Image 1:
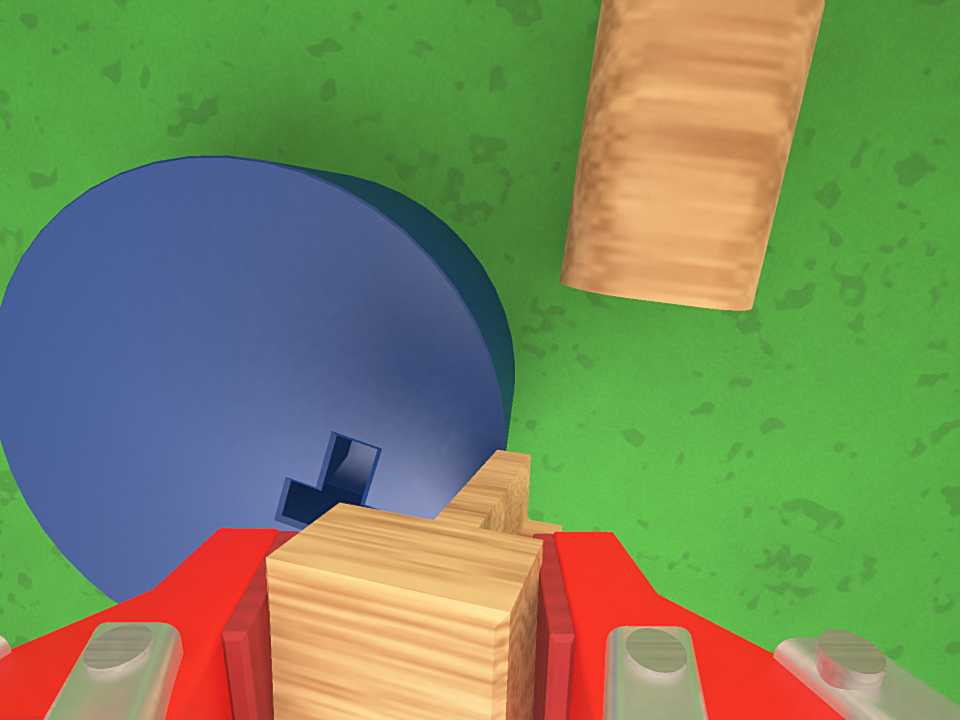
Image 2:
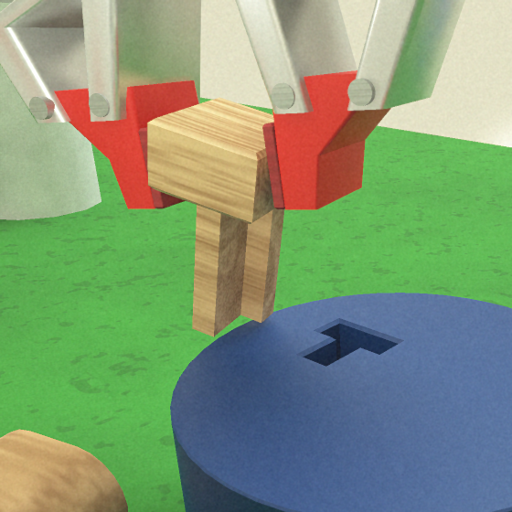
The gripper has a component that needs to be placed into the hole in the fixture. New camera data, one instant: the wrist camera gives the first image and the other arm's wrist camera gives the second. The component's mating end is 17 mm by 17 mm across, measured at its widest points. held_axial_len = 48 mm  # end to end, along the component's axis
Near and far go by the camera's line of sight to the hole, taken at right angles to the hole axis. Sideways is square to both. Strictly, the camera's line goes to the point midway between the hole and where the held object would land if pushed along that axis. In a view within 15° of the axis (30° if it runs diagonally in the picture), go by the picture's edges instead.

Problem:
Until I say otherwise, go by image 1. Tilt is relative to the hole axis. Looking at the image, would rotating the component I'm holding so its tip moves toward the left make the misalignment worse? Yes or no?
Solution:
No
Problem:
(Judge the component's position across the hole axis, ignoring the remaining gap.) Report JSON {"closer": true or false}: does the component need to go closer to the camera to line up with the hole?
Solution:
{"closer": false}
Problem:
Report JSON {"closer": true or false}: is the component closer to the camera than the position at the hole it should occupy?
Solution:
{"closer": true}
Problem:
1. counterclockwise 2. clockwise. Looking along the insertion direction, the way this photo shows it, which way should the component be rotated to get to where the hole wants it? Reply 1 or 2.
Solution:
2
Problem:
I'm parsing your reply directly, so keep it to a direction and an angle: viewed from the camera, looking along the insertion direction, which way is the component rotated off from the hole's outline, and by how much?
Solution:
counterclockwise 18°
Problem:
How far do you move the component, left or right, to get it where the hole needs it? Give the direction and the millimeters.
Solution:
28 mm left
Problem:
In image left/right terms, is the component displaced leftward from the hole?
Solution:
No
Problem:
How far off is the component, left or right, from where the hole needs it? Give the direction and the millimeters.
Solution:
28 mm right
